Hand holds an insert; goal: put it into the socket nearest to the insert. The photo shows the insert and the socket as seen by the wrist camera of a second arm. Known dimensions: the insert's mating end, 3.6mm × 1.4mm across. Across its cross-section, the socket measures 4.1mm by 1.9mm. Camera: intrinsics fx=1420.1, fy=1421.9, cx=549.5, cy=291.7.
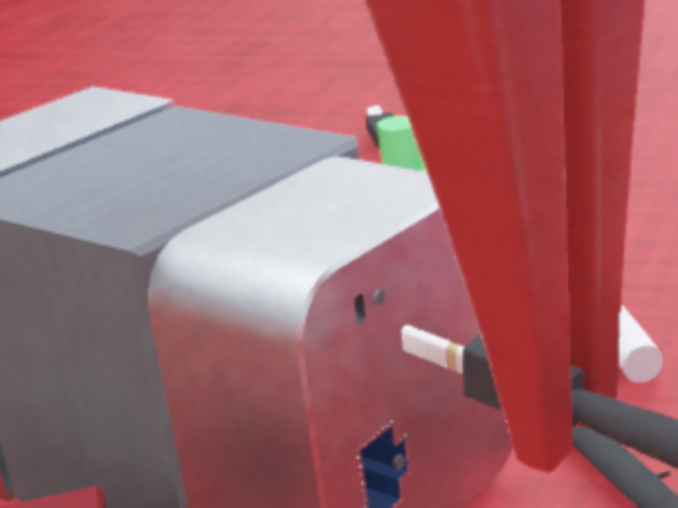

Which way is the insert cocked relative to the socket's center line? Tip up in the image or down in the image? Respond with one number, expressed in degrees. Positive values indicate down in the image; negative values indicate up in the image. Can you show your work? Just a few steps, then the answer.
Tip at (405, 338)
30 mm back along its center line: (612, 418)
If it were straight, that would be at (615, 391)
The difference has a component of 26.9 px down in the image
At about 8.74 px/mm, that's 26.9 / 8.74 = 3.1 mm
Its back end leans asin(3.1 / 30) = 6° that way, so its tip points up in the image
Final answer: -6

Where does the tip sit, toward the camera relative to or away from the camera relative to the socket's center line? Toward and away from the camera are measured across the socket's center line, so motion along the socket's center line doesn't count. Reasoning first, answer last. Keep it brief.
Tip at (405, 338), socket at (360, 309)
Gap along the axis ≈ 6.8 mm
Pushed straight in, it lands at (362, 327)
Its miss has a component of 7.3 px away from the camera
Scale that way ≈ 4.75 px/mm
Offset = 7.3 / 4.75 = 1.5 mm
Final answer: Away

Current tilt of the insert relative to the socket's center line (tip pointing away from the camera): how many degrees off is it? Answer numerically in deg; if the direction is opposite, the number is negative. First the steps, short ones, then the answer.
If it were straight, the insert would be seen about 55° from end-on
It's seen about 58° from end-on
Its back end leans 58 - 55 = 3° away from the camera, so its tip points toward the camera
Final answer: -3

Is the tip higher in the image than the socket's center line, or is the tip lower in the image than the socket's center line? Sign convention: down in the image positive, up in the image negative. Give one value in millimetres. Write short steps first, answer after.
Tip at (405, 338), socket at (360, 309)
Gap along the axis ≈ 6.8 mm
Pushed straight in, it lands at (362, 327)
Its miss has a component of 17.0 px down in the image
Scale that way ≈ 7.91 px/mm
Offset = 17.0 / 7.91 = 2.1 mm
Final answer: 2.1

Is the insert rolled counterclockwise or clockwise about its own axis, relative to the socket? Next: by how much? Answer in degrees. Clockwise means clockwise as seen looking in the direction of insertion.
Hard to tell from this view: probably between 23° clockwise and 8° counterclockwise. A closer look or another angle would help.

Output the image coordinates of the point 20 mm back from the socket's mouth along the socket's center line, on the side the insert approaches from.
(491, 341)

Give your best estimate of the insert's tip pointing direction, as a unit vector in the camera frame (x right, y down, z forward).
[-0.84, -0.29, 0.45]

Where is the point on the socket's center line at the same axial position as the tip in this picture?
(403, 319)

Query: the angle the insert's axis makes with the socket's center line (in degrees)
7°

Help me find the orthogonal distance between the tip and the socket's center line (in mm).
2.6 mm
